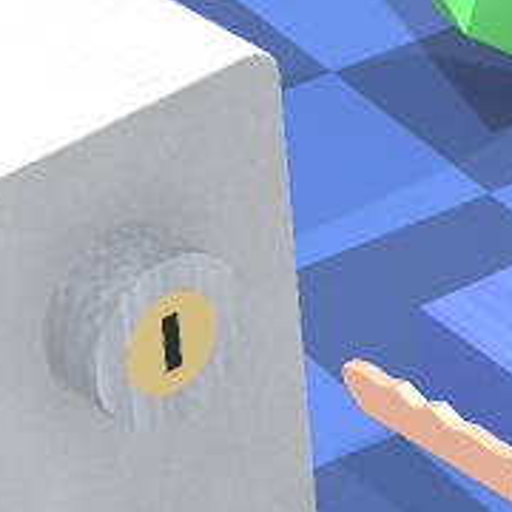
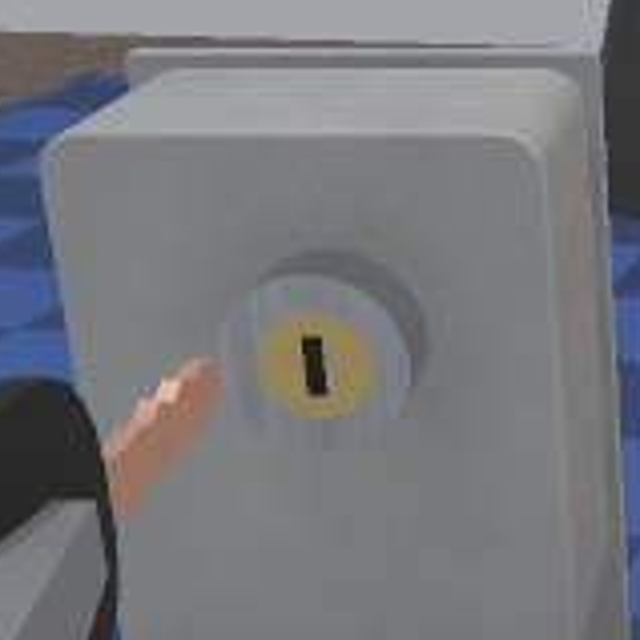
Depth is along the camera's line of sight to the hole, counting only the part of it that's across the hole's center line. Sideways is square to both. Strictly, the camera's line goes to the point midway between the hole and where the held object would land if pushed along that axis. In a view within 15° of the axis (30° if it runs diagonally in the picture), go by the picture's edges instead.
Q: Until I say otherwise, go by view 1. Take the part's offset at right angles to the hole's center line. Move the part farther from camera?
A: Yes
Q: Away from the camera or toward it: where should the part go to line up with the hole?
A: Away from it
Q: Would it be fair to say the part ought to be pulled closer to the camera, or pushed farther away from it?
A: pushed
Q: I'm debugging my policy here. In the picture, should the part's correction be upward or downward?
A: Downward
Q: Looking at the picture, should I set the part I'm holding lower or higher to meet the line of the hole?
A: lower
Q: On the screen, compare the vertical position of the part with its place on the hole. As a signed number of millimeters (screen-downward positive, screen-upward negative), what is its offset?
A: -7.5 mm
